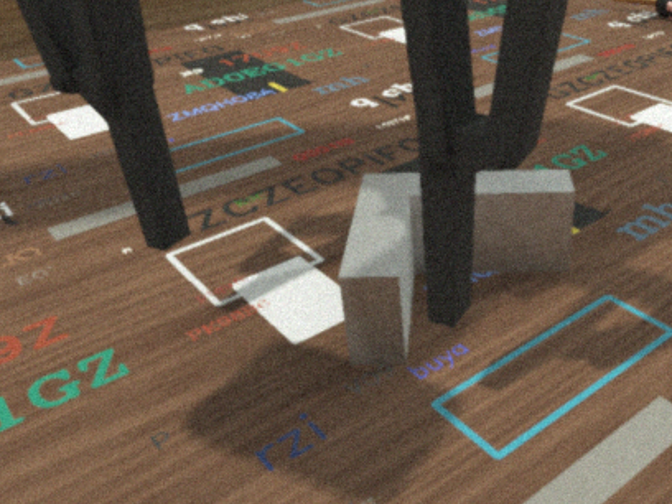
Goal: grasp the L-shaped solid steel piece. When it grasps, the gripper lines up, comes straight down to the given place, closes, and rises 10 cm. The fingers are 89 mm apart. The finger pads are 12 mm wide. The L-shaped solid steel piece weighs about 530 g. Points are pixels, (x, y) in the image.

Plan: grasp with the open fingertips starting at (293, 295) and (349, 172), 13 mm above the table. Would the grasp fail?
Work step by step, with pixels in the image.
Way in: clear.
Between the pads: nothing. They close 10 mm to the side of it.
Answer: Yes.
